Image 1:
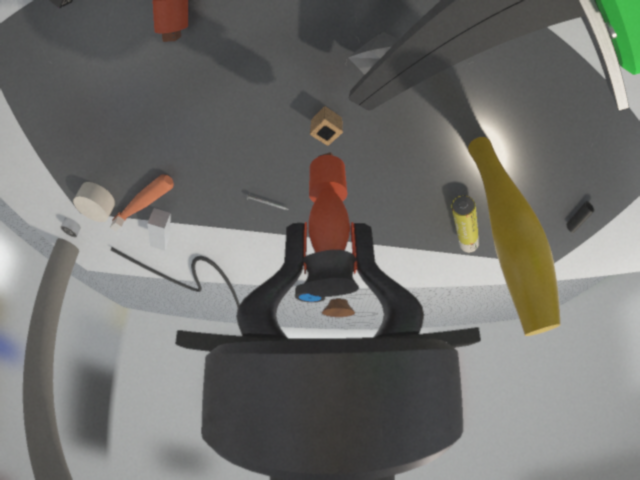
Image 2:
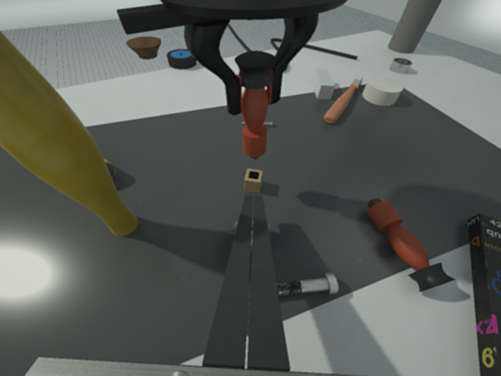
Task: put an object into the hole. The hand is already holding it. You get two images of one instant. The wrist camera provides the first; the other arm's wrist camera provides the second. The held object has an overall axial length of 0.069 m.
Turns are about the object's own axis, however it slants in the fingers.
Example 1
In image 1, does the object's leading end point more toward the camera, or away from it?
away
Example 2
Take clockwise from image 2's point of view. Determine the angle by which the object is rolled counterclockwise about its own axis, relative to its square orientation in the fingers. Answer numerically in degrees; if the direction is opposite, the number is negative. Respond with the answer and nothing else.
+24
